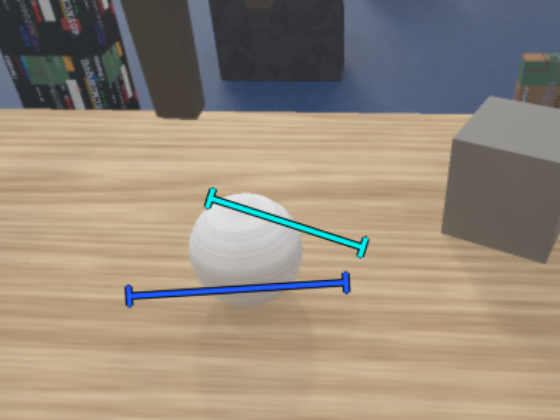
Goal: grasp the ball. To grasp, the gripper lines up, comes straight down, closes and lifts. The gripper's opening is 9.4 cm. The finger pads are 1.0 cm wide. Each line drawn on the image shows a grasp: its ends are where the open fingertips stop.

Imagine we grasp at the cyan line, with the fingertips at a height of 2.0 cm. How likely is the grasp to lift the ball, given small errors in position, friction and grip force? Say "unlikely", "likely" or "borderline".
unlikely
